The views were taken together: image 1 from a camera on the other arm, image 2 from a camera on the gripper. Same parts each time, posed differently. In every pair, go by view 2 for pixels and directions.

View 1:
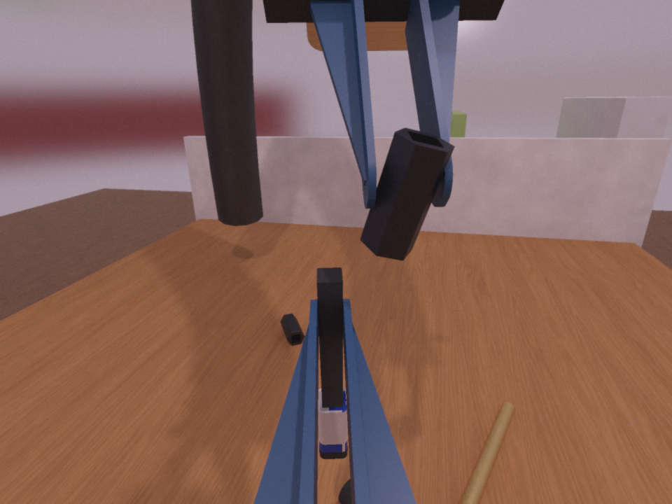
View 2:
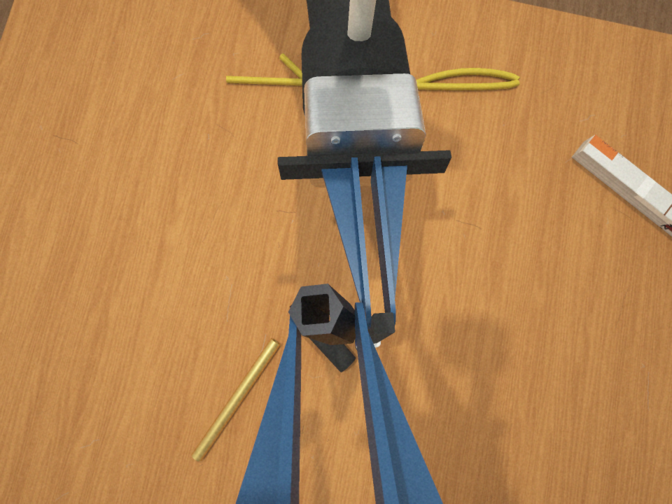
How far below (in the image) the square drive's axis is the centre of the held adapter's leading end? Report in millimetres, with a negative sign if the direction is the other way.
+1.9

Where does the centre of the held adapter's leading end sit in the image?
[340, 324]

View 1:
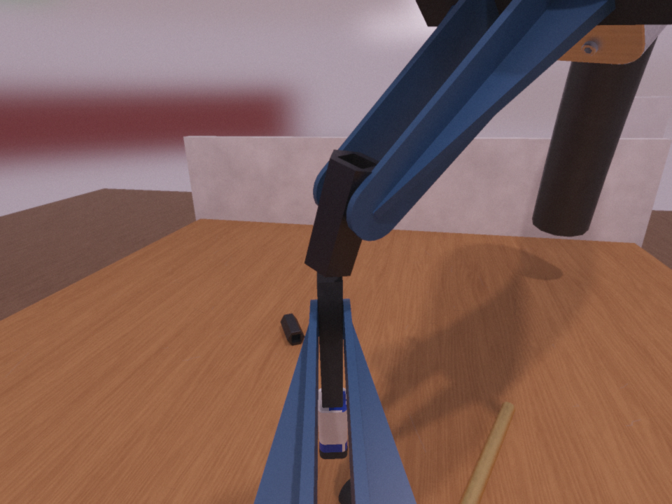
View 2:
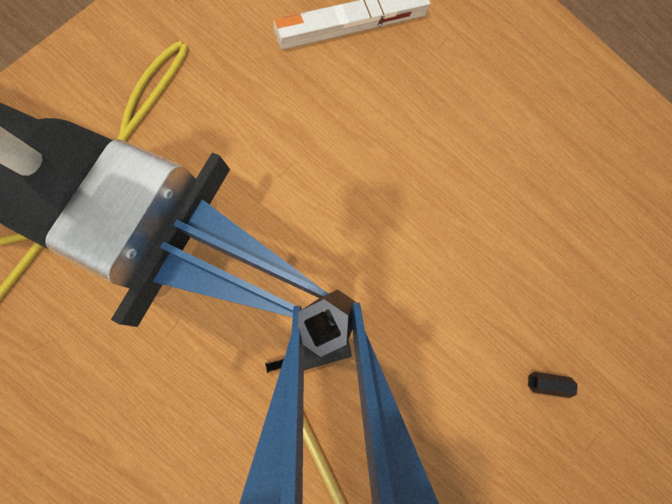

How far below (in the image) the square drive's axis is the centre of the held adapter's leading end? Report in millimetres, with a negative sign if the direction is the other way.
0.0

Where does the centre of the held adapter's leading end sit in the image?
[336, 311]

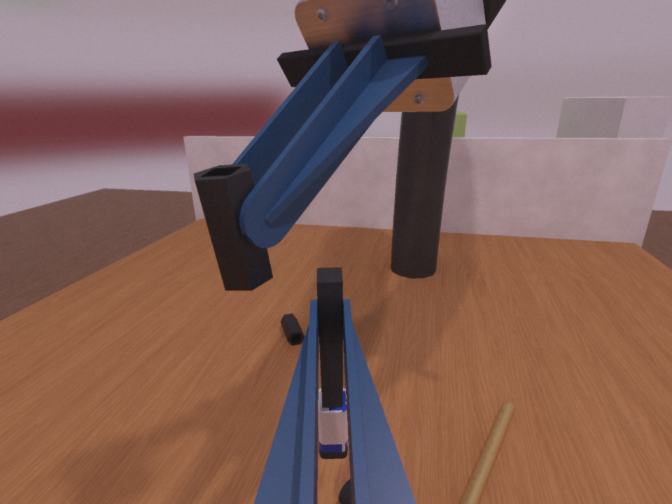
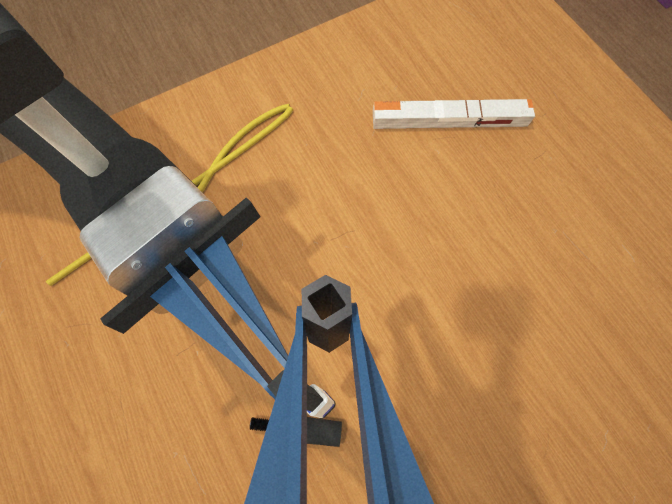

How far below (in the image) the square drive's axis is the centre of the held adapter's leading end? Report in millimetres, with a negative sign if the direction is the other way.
-22.6

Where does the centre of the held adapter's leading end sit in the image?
[328, 330]

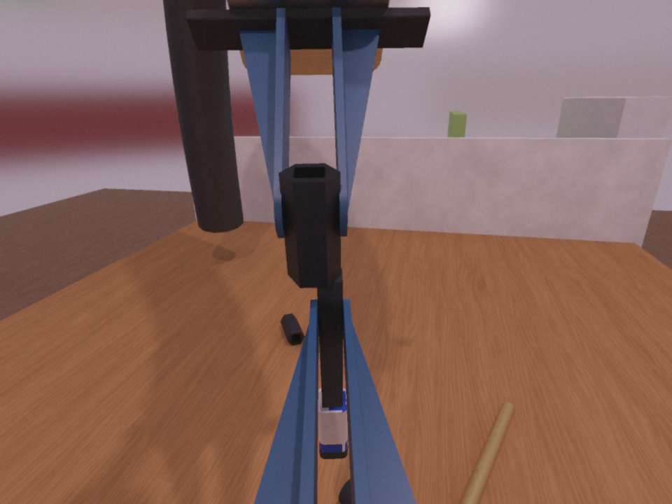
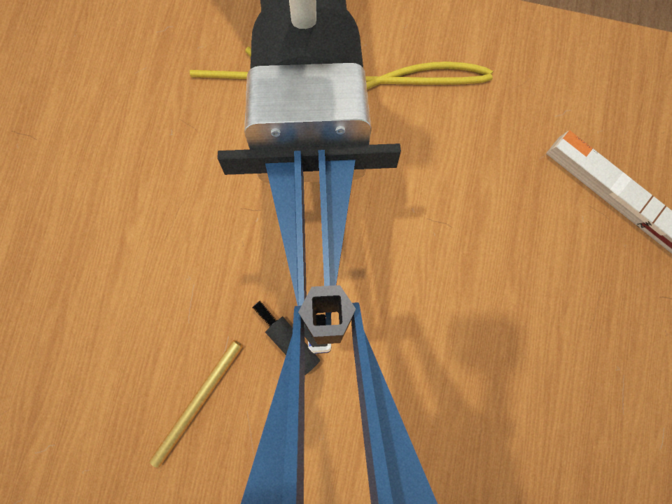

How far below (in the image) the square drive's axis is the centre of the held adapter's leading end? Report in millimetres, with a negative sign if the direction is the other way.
-0.7

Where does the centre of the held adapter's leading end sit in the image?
[327, 323]

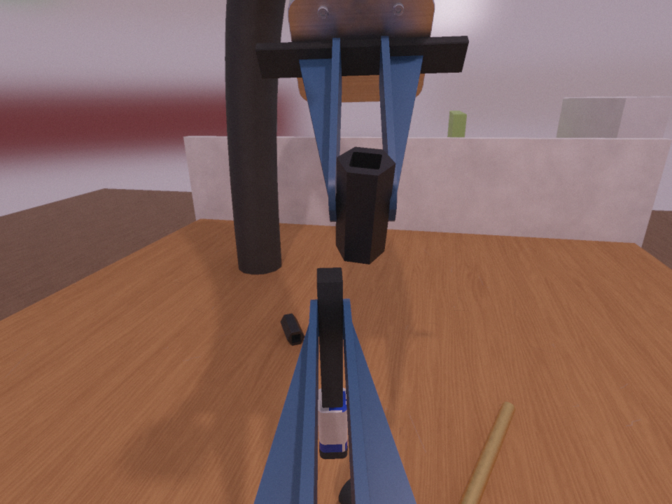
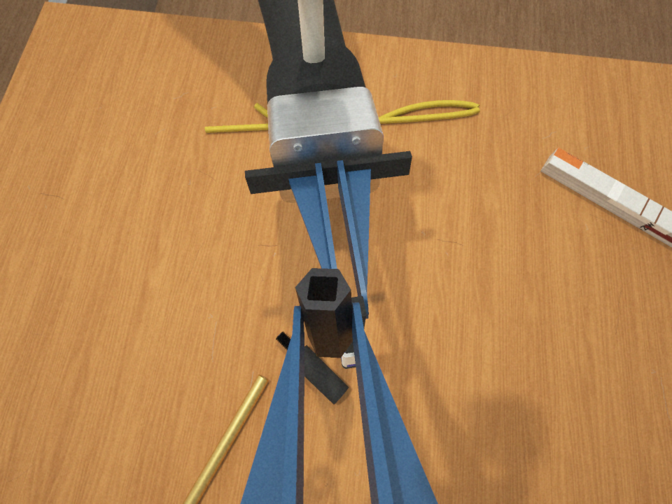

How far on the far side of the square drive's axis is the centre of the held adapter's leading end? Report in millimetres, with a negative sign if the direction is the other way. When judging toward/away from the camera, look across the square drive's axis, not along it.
-14.8

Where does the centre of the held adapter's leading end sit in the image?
[330, 338]

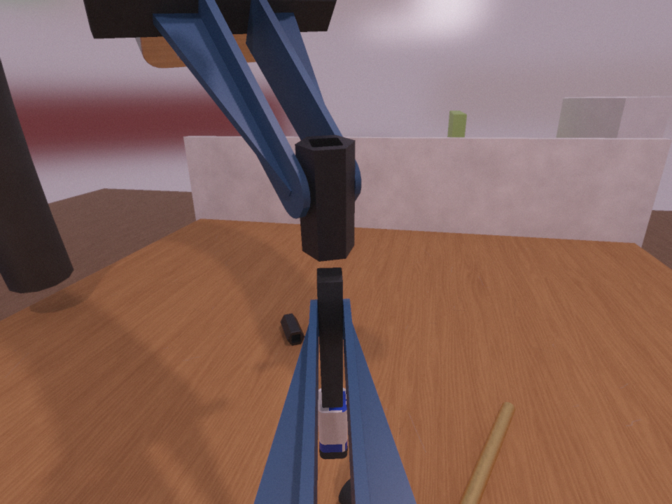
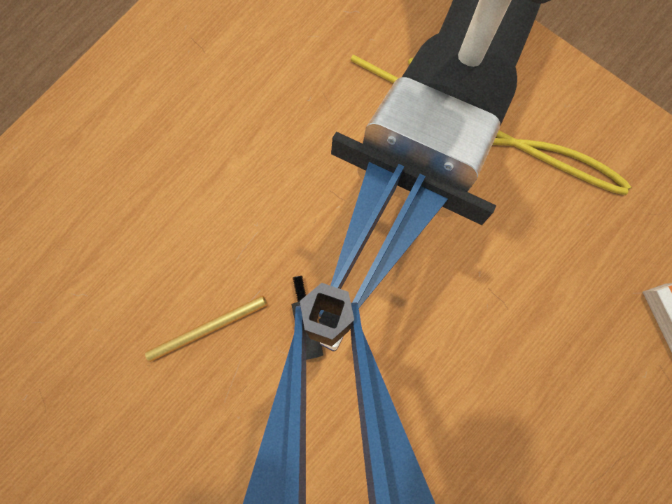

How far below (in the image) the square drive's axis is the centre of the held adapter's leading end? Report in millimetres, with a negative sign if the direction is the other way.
+4.4

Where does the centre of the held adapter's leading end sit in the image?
[327, 323]
